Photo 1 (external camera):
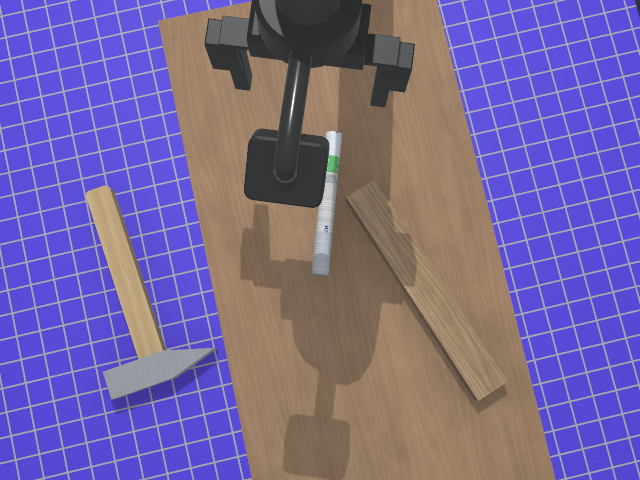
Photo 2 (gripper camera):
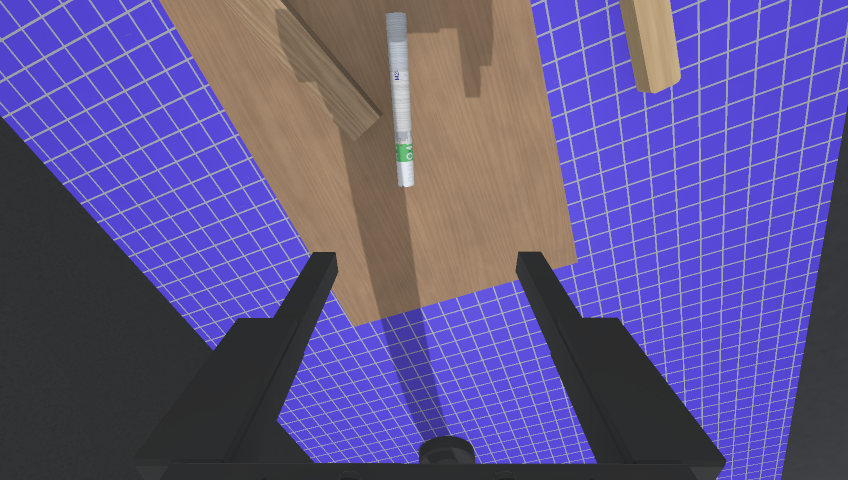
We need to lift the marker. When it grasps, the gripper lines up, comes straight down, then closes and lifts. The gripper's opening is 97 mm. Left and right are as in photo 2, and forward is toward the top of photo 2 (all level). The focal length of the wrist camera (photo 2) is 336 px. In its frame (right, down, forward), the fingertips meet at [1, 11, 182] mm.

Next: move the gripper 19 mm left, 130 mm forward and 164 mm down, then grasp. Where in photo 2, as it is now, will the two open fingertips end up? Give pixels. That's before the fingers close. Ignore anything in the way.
[342, 16] and [463, 15]

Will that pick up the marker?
Yes.
